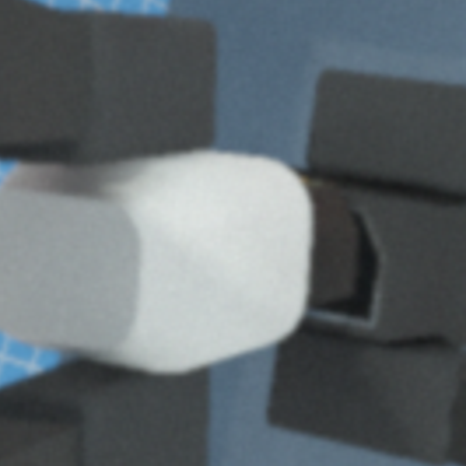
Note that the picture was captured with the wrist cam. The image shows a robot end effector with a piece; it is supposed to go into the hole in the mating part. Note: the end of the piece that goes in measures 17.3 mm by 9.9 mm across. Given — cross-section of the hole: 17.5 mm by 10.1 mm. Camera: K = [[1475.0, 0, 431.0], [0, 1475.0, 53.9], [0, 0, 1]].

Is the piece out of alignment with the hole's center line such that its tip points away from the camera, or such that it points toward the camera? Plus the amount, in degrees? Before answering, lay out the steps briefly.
Tip at (276, 228)
30 mm back along its center line: (75, 265)
If it were straight, that would be at (82, 222)
The difference has a component of 6.1 px away from the camera
At about 11.09 px/mm, that's 6.1 / 11.09 = 0.6 mm
Its back end leans asin(0.6 / 30) = 1° that way, so its tip points toward the camera
Answer: Toward, 1°
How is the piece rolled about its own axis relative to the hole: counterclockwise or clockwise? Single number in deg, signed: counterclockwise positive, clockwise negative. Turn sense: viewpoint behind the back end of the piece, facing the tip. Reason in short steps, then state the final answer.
Across its tip, its midline runs from (272, 281) to (279, 175)
Matched to the hole, that would run from (270, 280) to (281, 176)
So it's rolled about 2° counterclockwise
Answer: 2
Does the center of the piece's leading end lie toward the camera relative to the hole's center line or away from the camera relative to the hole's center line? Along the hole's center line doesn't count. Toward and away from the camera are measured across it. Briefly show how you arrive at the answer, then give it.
Tip at (276, 228), hole at (298, 254)
Gap along the axis ≈ 6.1 mm
Pushed straight in, it lands at (306, 229)
Its miss has a component of 7.3 px toward the camera
Scale that way ≈ 9.14 px/mm
Offset = 7.3 / 9.14 = 0.8 mm
Answer: Toward
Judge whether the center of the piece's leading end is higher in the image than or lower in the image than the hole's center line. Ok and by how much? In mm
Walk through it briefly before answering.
Tip at (276, 228), hole at (298, 254)
Gap along the axis ≈ 6.1 mm
Pushed straight in, it lands at (306, 229)
Its miss has a component of 25.4 px up in the image
Scale that way ≈ 10.37 px/mm
Offset = 25.4 / 10.37 = 2.4 mm
Answer: Higher, 2.4 mm
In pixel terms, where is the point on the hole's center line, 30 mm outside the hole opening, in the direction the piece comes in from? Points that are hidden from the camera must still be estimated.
(119, 254)
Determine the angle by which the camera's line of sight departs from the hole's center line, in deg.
28°
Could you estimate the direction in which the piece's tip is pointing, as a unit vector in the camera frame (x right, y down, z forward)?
[0.40, 0.02, 0.91]
